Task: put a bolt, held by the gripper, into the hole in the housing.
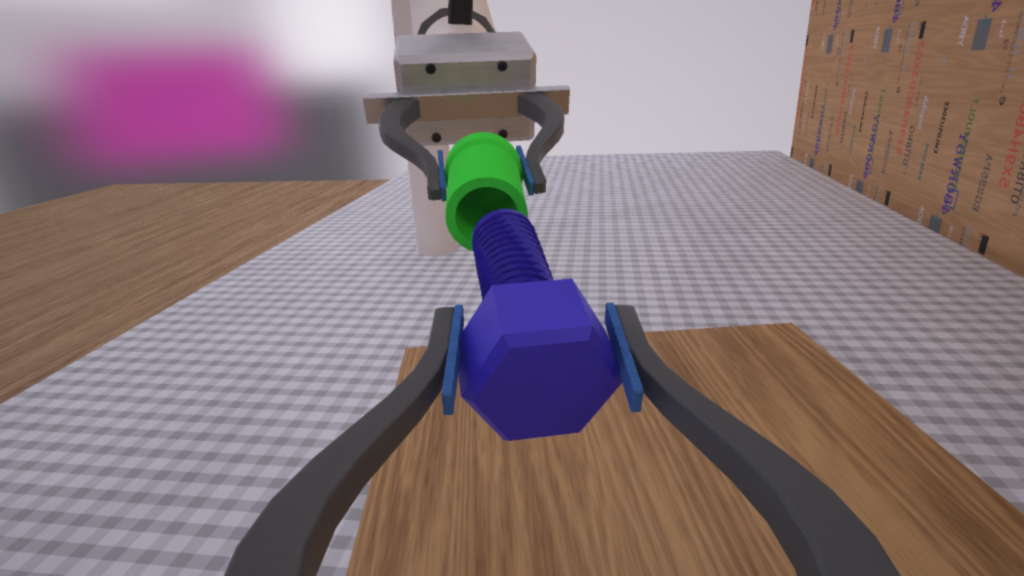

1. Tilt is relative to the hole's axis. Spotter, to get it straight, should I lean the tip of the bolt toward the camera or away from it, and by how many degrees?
Away from the camera, 4°

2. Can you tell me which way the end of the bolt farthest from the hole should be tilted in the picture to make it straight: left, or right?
Left

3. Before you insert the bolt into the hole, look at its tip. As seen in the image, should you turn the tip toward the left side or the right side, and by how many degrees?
The right side, 4 degrees

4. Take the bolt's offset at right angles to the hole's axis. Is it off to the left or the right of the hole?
right

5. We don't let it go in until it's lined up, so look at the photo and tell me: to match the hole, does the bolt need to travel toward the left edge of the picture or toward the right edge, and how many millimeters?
Toward the left edge, 4.5 mm

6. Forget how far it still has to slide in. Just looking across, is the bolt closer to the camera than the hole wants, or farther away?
farther away

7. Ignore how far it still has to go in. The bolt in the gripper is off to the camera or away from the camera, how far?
Away from the camera, 1.9 mm.

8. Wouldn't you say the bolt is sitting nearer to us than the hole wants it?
No
